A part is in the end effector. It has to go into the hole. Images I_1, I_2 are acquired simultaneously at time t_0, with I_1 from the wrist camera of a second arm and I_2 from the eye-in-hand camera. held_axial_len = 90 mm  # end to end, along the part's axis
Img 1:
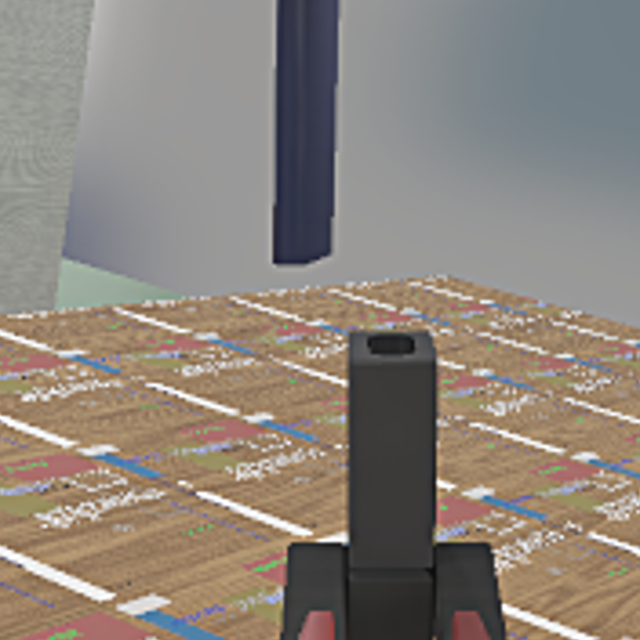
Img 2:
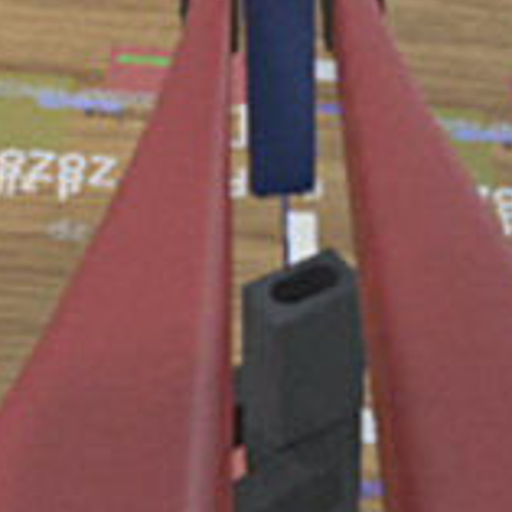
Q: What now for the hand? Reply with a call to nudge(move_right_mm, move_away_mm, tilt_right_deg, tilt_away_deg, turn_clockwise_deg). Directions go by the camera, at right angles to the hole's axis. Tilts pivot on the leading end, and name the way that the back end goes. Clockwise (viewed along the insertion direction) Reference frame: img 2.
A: nudge(3.5, -10.5, 1, 3, -26)
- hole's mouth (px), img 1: (391, 344)
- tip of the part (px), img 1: (303, 258)
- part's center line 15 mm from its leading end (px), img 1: (305, 131)
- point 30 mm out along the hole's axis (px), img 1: (393, 87)
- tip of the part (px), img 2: (282, 187)
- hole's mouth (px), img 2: (305, 284)
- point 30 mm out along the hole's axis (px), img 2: (306, 124)
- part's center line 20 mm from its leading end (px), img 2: (280, 85)
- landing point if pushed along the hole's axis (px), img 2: (282, 237)
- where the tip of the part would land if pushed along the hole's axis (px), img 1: (303, 340)
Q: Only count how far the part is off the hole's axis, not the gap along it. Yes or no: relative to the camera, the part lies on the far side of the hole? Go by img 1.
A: Yes
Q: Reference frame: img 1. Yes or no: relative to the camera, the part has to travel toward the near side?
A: Yes
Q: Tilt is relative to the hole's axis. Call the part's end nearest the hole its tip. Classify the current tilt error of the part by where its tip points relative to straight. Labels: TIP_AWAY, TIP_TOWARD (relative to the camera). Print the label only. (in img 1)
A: TIP_AWAY
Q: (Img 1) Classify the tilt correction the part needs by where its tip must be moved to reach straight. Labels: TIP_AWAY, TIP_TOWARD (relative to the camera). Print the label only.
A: TIP_TOWARD
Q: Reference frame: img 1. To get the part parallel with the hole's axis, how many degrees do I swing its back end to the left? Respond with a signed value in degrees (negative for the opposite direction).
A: 2
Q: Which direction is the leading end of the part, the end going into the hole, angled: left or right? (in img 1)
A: left
